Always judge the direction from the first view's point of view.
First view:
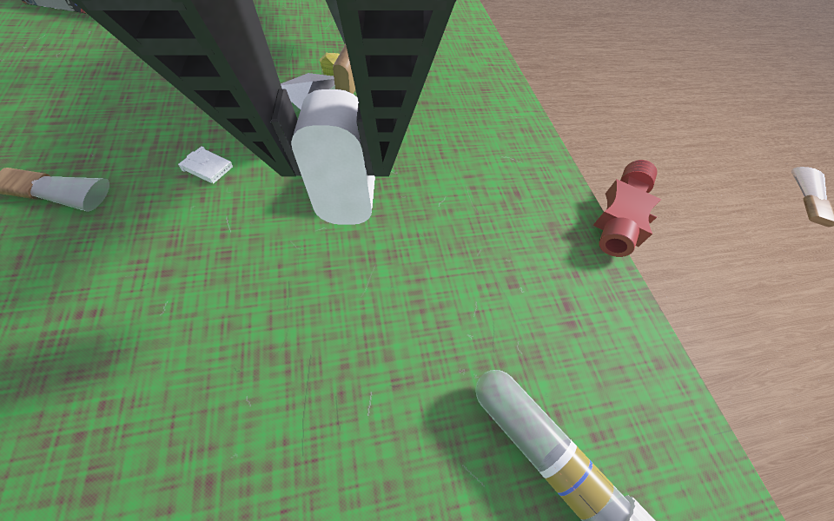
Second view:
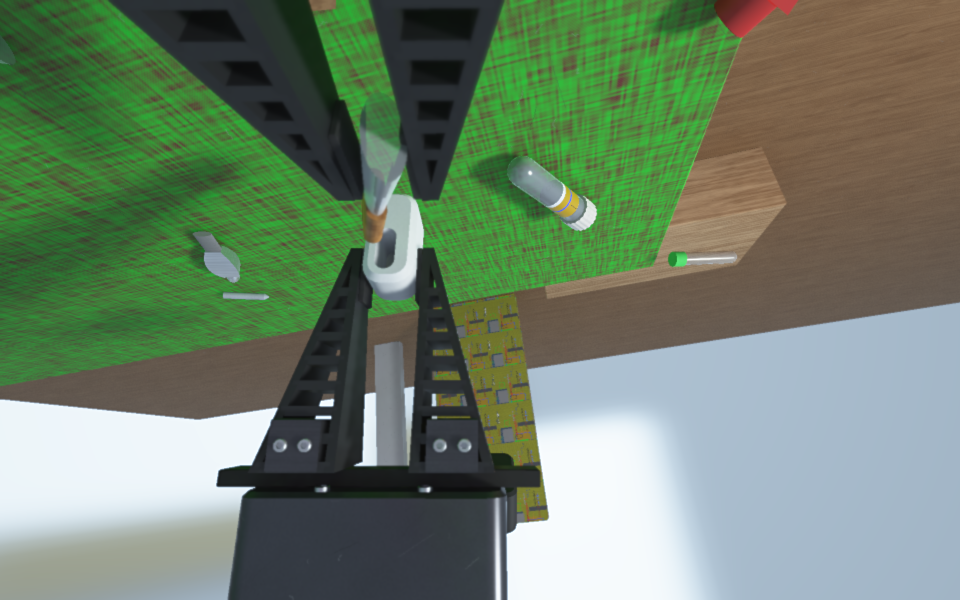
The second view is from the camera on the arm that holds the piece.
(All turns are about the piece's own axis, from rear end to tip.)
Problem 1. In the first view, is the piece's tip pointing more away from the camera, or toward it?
Toward
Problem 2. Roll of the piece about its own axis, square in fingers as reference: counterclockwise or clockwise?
Clockwise
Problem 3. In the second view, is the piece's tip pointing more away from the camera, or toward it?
Away
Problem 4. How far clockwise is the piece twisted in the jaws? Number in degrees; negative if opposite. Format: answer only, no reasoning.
7.3
